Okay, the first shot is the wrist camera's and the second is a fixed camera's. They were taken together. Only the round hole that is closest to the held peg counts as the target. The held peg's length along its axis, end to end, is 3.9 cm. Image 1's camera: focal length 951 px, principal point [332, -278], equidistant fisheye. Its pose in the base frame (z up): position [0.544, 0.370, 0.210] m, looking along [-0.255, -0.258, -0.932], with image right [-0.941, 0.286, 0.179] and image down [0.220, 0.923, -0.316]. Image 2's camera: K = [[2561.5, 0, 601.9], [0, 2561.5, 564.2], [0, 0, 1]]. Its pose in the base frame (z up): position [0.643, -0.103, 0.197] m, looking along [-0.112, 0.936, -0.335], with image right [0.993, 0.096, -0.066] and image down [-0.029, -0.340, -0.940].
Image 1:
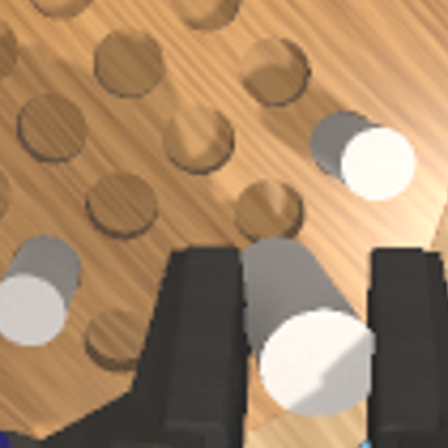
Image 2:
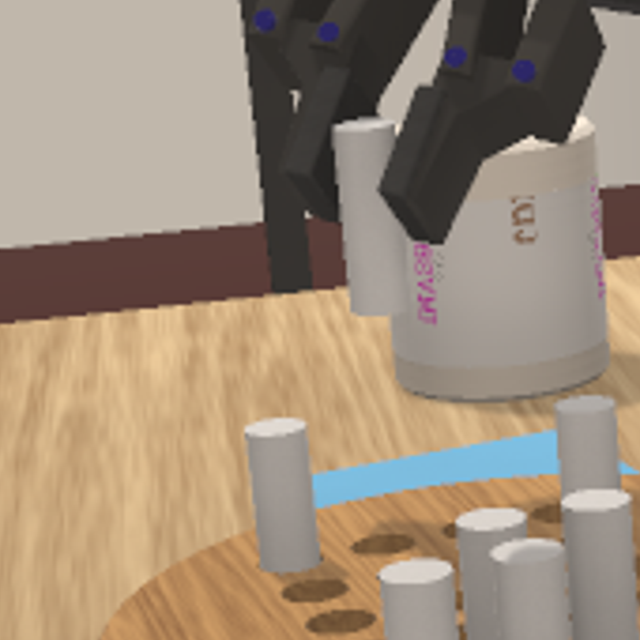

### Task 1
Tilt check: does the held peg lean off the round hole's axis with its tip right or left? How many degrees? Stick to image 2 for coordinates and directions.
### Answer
0°

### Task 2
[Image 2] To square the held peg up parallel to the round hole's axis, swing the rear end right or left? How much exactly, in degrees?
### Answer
0°

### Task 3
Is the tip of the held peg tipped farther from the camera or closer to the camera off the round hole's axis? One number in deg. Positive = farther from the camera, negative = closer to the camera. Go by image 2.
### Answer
0

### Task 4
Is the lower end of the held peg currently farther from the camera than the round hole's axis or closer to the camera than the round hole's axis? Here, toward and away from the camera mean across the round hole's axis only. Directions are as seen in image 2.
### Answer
Closer

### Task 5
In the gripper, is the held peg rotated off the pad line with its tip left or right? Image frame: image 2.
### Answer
Right
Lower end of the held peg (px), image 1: [276, 278]
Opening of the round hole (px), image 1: [270, 213]
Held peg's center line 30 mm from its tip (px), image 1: [308, 341]
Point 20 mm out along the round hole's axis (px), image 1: [283, 233]
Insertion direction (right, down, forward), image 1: [-0.18, 0.32, 0.93]
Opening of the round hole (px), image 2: [383, 545]
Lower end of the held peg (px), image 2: [381, 308]
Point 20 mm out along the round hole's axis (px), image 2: [374, 456]
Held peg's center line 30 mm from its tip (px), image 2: [367, 165]
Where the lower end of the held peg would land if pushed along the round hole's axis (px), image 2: [404, 546]
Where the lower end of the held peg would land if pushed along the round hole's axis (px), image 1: [243, 213]
